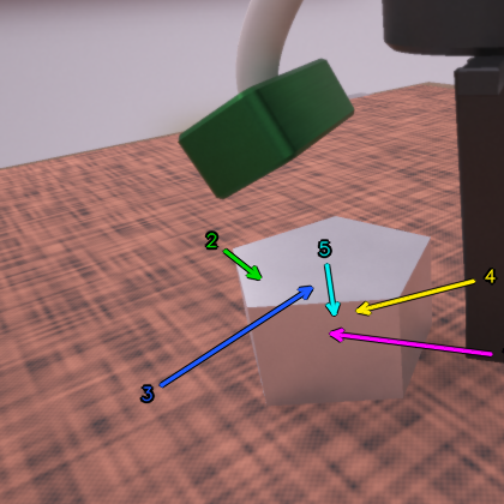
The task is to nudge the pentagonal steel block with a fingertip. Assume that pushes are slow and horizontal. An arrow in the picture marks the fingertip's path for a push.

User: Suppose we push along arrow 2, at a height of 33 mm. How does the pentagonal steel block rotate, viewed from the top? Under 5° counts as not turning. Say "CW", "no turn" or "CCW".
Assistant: CCW

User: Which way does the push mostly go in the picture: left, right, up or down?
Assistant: right

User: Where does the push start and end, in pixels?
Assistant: From [225, 251] to [258, 277]
